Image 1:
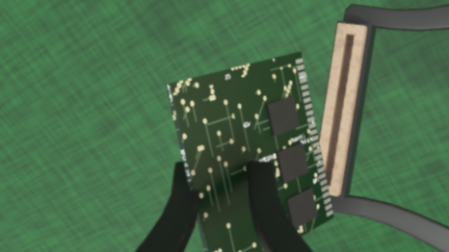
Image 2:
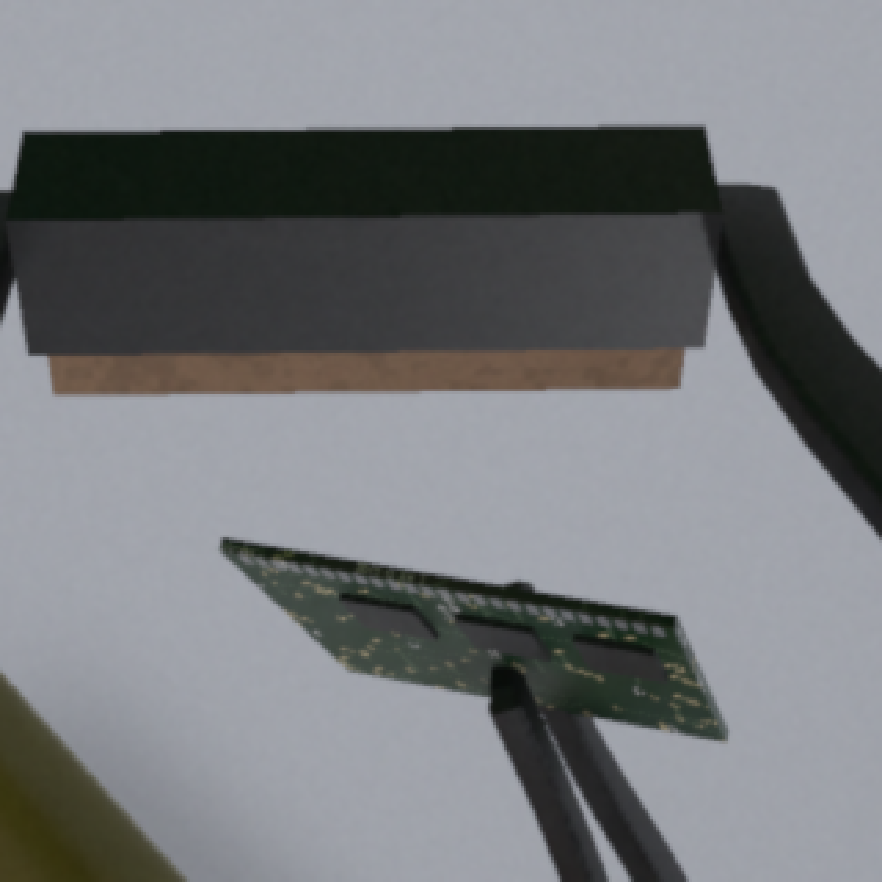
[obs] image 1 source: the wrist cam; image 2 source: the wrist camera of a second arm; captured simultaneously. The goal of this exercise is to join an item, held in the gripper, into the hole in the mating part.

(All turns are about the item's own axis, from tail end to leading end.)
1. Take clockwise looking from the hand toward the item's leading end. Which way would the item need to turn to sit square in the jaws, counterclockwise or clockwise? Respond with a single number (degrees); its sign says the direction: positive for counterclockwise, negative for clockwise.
-17
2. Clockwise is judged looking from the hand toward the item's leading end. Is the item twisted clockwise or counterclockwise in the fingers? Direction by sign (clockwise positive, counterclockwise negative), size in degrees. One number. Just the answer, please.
-17
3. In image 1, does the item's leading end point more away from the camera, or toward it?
away
